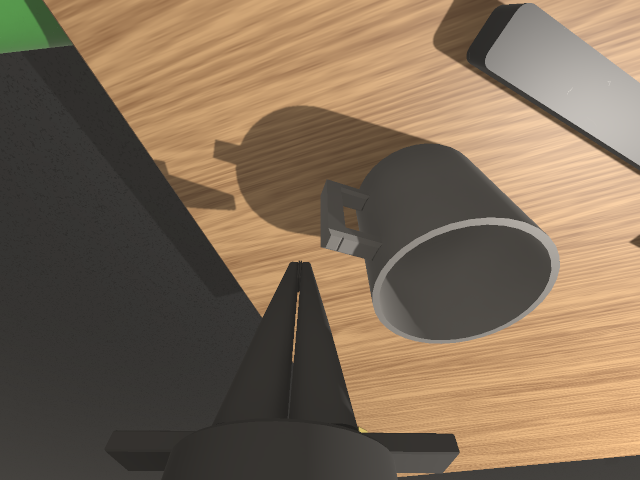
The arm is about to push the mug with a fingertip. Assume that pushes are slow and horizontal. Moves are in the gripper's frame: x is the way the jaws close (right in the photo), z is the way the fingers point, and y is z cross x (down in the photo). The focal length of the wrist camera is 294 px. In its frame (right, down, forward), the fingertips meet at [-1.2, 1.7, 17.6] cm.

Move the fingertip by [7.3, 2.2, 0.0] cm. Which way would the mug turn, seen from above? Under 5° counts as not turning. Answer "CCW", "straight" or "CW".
CCW

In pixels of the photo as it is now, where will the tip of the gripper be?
[414, 294]

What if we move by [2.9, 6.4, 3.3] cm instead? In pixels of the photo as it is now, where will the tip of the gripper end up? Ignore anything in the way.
[340, 298]

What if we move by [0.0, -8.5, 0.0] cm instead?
[295, 120]
